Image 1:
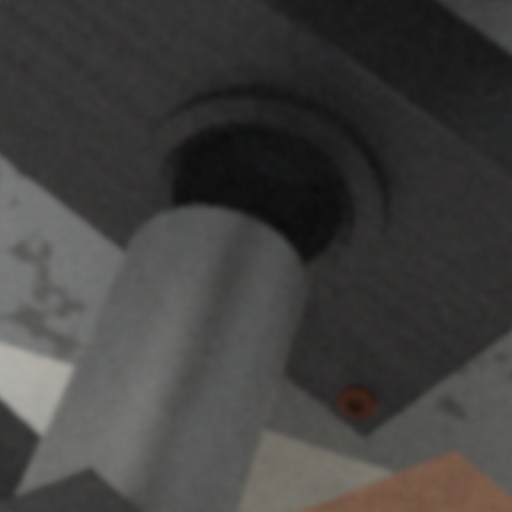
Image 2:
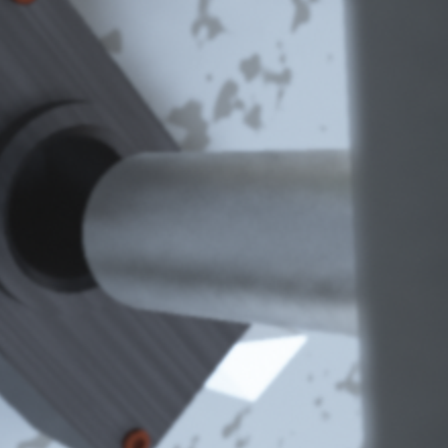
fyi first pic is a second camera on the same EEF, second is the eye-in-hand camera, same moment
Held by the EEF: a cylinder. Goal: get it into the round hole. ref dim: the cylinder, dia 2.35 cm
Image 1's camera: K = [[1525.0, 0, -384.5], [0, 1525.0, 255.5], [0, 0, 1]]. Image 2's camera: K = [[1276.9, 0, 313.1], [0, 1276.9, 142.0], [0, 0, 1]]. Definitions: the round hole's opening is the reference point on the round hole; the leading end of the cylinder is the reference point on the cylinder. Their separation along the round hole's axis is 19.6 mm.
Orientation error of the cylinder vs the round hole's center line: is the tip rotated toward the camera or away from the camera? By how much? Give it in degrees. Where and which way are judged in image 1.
toward, 7.1 degrees
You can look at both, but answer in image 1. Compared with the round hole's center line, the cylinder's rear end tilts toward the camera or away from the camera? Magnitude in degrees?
away, 7.1 degrees
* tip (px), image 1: (213, 276)
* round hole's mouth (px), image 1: (250, 208)
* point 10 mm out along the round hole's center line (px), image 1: (232, 241)
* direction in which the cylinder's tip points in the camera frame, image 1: [0.48, -0.61, 0.63]
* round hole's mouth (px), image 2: (80, 209)
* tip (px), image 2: (150, 230)
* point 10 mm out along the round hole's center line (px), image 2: (114, 220)
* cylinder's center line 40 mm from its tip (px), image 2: (329, 240)
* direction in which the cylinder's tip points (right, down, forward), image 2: [-0.67, 0.02, 0.75]
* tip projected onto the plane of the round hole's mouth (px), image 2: (80, 208)
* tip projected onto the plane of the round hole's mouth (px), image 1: (250, 209)
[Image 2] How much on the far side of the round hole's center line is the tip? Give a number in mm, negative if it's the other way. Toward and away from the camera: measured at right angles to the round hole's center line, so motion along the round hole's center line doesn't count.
0
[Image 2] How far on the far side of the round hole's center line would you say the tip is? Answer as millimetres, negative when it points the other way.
0
